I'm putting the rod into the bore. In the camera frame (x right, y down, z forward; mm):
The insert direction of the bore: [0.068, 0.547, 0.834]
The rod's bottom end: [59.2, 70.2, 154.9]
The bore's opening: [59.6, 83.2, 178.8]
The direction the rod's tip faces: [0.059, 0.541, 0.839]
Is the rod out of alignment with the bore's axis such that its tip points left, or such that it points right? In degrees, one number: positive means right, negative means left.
-1
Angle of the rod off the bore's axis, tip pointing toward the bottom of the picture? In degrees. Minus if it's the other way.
0
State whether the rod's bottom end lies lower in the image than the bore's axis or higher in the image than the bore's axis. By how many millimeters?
2.2 mm lower
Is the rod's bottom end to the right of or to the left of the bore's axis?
right
